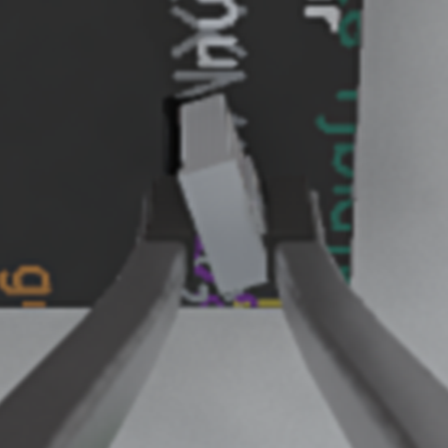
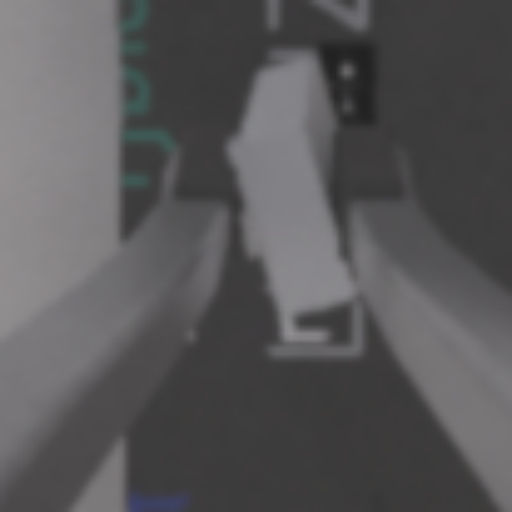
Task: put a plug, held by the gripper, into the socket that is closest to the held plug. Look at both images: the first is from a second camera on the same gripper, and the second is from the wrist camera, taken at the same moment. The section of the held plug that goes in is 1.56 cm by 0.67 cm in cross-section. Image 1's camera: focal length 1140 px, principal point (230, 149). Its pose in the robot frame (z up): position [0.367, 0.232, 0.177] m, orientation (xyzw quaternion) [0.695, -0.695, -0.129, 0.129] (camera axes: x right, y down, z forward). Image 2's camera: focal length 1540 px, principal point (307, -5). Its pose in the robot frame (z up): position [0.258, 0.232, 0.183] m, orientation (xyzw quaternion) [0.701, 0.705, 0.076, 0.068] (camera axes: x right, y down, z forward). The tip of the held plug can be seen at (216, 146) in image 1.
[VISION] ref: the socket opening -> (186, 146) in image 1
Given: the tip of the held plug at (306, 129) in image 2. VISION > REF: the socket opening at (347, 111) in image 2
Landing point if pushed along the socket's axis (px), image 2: (306, 121)
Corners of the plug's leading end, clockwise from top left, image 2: (256, 70), (315, 54), (356, 186), (298, 202)

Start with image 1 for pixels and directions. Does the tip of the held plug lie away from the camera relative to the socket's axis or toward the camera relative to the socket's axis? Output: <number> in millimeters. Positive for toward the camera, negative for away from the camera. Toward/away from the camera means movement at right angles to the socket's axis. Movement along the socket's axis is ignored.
1.4

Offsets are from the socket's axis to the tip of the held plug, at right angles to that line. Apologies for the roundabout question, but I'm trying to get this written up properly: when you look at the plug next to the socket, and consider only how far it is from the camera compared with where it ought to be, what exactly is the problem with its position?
It's too close to the camera
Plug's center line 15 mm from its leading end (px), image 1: (221, 185)

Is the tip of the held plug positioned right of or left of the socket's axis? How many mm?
4.5 mm right
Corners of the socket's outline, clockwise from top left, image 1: (162, 96), (209, 96), (210, 194), (164, 194)
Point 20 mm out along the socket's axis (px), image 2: (354, 167)
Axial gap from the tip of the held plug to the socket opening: 3.2 mm

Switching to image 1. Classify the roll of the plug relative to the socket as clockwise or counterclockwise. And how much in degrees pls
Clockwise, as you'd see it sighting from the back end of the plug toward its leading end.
17° counterclockwise

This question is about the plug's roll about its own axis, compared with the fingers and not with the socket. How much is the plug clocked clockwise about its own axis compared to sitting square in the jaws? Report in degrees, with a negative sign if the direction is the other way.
-17
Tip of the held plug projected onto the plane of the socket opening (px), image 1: (217, 139)
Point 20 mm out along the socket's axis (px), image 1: (181, 199)
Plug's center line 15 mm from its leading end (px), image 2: (300, 173)

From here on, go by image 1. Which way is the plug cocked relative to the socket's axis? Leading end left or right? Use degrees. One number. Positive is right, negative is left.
-3

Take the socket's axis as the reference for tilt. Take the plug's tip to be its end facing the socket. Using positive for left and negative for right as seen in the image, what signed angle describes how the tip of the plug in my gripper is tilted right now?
3°

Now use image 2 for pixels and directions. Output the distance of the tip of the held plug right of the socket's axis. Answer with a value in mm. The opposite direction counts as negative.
-4.6

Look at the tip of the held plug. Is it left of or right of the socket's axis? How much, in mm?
4.6 mm left
